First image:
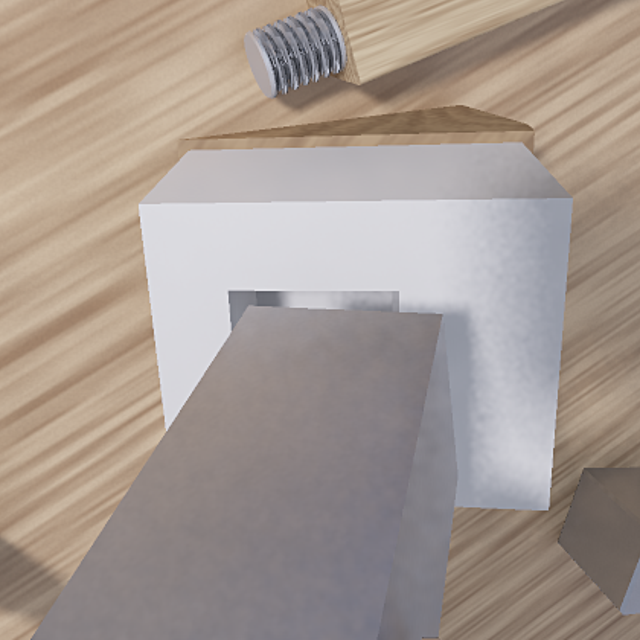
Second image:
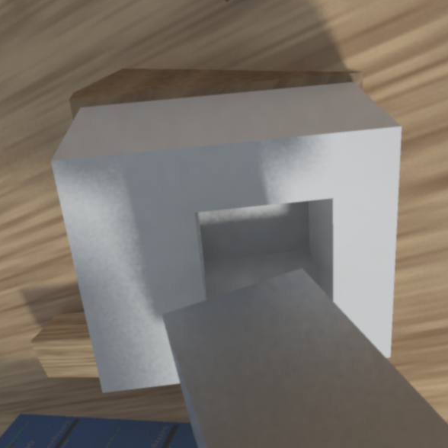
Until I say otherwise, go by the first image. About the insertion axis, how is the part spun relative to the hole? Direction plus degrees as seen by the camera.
CCW 5°

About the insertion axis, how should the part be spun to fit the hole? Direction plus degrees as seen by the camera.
CW 5°

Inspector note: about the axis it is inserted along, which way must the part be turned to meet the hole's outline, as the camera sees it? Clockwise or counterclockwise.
clockwise

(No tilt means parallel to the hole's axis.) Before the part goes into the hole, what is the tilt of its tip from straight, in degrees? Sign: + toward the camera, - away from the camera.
+7°

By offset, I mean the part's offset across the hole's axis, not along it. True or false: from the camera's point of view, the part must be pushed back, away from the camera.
True

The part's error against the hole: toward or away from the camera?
Toward

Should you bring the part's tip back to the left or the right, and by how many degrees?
The left, 12°

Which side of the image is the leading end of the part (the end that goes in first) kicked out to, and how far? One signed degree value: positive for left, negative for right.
-12°

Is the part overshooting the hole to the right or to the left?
right
